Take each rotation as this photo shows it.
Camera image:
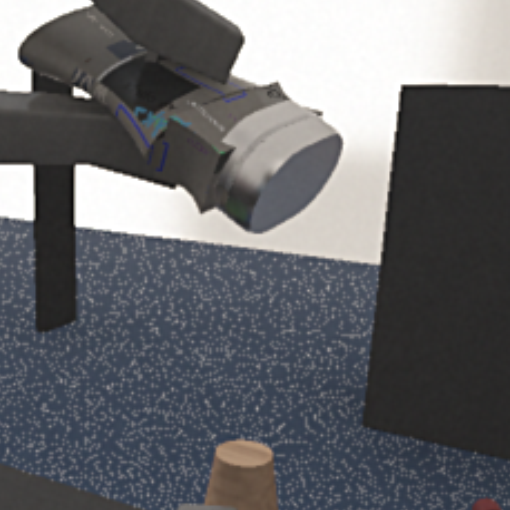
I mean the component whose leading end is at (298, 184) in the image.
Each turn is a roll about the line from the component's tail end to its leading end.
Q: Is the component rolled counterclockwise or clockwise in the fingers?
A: counterclockwise
